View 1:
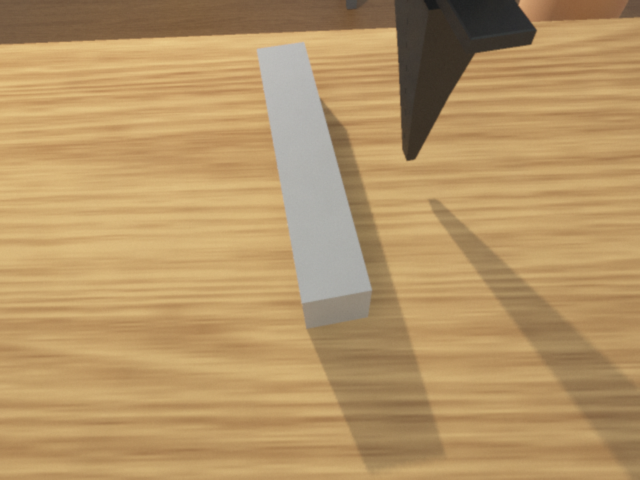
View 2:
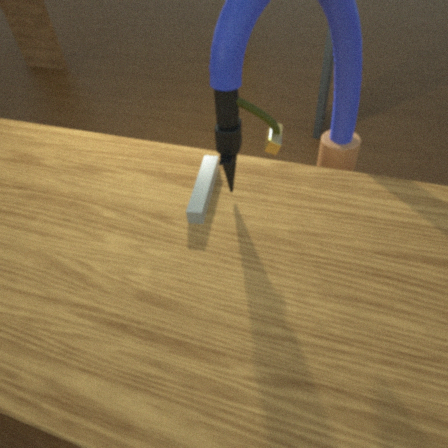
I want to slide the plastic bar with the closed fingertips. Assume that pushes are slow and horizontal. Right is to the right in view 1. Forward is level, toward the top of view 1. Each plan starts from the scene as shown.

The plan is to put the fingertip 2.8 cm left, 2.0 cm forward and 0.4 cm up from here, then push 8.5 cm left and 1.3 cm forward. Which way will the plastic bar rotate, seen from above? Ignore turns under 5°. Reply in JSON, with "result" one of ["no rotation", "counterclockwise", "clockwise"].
{"result": "counterclockwise"}

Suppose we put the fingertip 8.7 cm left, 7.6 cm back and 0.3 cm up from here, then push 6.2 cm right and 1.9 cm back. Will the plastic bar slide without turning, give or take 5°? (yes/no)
no

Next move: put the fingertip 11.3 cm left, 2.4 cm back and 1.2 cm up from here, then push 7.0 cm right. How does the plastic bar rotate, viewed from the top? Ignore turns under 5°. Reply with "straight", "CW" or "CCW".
CCW
